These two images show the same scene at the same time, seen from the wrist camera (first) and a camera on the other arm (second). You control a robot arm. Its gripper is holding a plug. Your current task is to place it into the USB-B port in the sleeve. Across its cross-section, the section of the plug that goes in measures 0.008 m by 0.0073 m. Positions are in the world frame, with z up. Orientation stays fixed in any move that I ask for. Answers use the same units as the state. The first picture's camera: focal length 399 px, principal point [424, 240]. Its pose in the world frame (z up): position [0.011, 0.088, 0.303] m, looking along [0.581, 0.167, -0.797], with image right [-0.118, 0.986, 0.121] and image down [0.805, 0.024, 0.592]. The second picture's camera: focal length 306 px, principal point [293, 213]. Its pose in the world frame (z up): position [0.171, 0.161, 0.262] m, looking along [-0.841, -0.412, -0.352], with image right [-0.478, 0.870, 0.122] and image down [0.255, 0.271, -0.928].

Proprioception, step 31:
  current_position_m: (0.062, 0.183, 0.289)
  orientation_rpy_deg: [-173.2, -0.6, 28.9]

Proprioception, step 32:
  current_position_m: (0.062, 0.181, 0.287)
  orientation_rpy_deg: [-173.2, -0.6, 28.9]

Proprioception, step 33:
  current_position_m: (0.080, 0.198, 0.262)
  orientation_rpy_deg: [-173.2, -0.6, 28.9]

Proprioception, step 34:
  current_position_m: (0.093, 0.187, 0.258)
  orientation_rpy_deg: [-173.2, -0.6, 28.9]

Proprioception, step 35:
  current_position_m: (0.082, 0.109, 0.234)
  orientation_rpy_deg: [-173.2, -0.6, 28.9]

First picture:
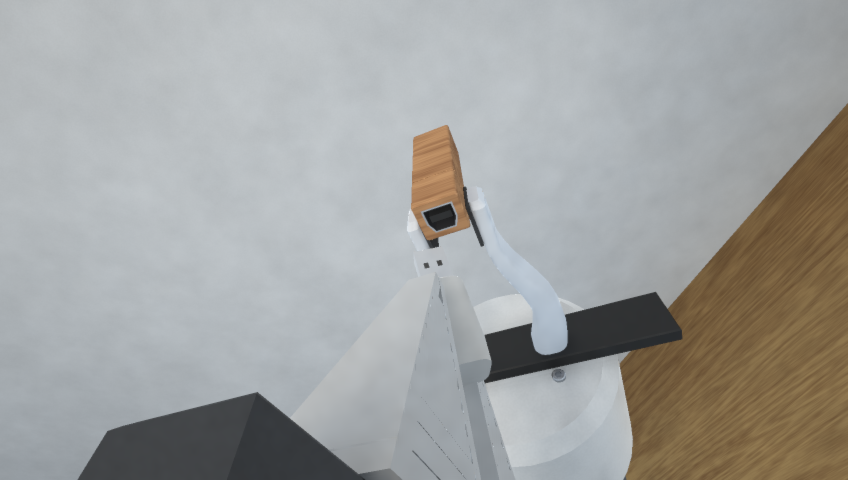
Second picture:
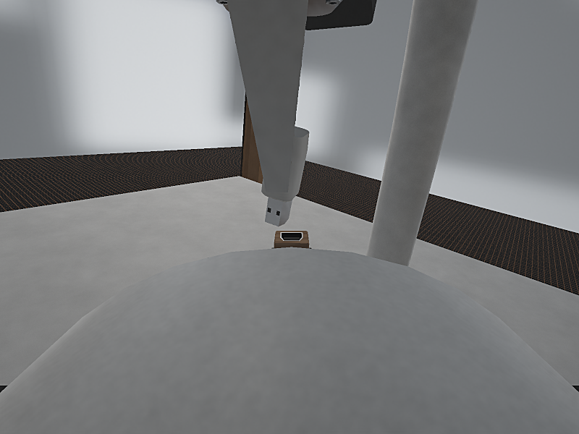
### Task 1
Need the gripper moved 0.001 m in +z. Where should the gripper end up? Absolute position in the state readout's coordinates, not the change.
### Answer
(0.082, 0.109, 0.235)

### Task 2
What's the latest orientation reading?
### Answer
[-173.2, -0.6, 28.9]

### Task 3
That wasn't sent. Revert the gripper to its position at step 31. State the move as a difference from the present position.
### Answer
(-0.020, 0.074, 0.055)
